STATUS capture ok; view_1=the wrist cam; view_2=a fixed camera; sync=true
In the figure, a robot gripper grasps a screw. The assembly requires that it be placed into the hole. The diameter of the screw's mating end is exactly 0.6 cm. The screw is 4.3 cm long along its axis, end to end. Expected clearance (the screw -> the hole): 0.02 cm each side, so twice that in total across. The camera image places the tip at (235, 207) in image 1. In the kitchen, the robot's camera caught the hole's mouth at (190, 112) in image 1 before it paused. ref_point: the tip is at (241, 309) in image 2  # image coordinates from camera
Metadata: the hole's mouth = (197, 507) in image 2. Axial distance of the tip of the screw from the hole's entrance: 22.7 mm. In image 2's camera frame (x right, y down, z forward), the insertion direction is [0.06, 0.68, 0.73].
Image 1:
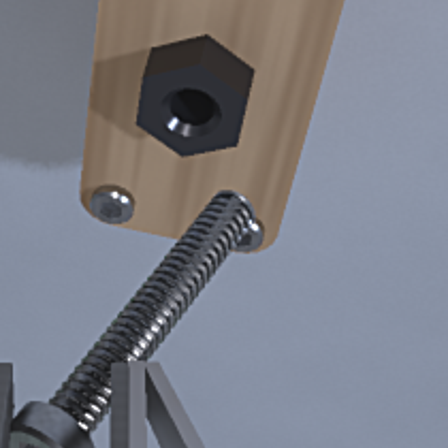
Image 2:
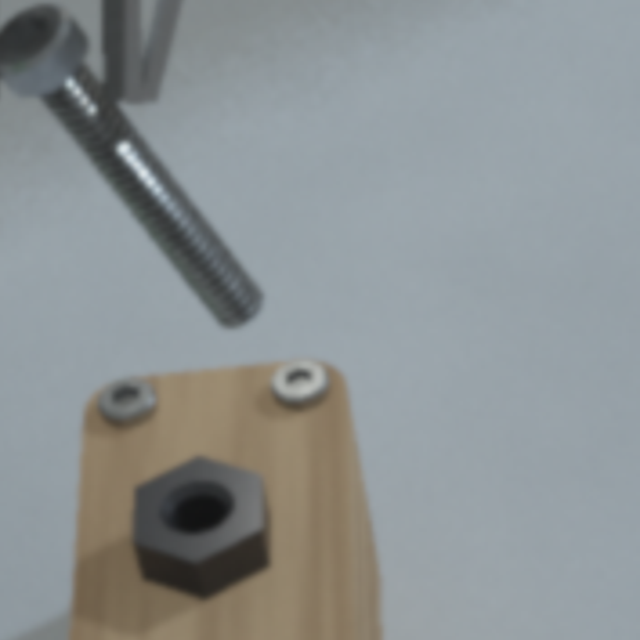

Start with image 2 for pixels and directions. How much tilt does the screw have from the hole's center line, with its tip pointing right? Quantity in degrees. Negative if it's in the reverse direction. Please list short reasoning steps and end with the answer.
Tip at (241, 309)
30 mm back along its center line: (95, 122)
If it were straight, that would be at (195, 87)
The difference has a component of 105.3 px left
At about 10.05 px/mm, that's 105.3 / 10.05 = 10.5 mm
Its back end leans asin(10.5 / 30) = 20° that way, so its tip points right
Answer: 20
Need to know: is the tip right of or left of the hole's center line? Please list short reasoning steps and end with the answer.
Tip at (241, 309), hole at (197, 507)
Gap along the axis ≈ 22.7 mm
Pushed straight in, it lands at (272, 457)
Its miss has a component of 84.4 px right
Scale that way ≈ 8.97 px/mm
Offset = 84.4 / 8.97 = 9.4 mm
Answer: right
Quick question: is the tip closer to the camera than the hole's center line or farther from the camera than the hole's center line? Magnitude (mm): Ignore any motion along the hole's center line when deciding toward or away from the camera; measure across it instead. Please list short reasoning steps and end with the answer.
Image 2: tip at (241, 309), hole at (197, 507)
Image 1: tip at (235, 207), hole at (190, 112)
Let g be the gap along the axis, d the offset away from image 2's camera, and s the offset to the right in image 2
s ≈ 9.4 mm
In image 2 it looks 19.7 mm out along the axis: 0.71 g + 0.7 d - 0.01 s = 19.7
In image 1 it looks 9.6 mm out along the axis: 0.66 g - 0.74 d - 0.16 s = 9.6
Solving: g = 22.7 mm, d = 5.2 mm
Answer: farther, 5.2 mm
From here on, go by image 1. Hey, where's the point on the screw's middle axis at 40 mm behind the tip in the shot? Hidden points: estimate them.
(52, 440)
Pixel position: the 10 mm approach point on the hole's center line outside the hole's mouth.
(178, 162)
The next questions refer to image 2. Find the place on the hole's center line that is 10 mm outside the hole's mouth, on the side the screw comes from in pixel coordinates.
(182, 444)
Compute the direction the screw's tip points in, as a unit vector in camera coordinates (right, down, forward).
[0.40, 0.57, 0.72]
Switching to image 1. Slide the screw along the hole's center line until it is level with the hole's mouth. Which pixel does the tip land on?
(260, 87)
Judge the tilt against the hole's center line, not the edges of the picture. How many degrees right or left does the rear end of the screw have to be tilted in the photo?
20° right.
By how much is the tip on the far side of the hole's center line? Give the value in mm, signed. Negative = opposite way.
-6.8
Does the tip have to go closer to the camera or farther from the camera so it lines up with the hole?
farther
